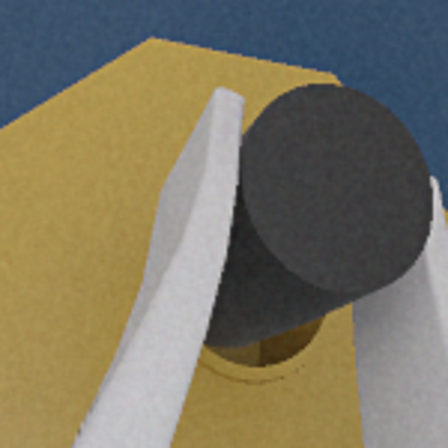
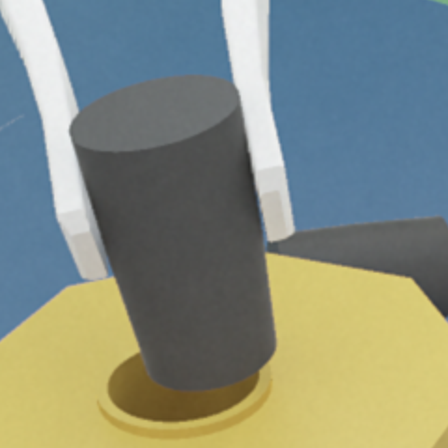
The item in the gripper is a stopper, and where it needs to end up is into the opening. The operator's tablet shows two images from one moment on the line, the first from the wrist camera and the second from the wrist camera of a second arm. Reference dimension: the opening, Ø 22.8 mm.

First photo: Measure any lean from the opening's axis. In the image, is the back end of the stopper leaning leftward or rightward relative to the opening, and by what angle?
Rightward, 5°
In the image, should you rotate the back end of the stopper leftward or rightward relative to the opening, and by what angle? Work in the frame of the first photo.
Leftward, 5°
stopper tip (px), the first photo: (226, 272)
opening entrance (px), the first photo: (254, 280)
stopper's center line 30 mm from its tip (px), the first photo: (309, 206)
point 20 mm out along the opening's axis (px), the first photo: (293, 236)
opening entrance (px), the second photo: (183, 379)
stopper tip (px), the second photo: (211, 353)
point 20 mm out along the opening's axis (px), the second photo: (167, 260)
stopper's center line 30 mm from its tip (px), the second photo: (168, 171)
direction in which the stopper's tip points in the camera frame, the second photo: [0.21, 0.84, 0.50]
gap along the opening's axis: 3.1 mm
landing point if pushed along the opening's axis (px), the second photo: (213, 371)
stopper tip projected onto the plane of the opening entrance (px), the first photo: (221, 278)
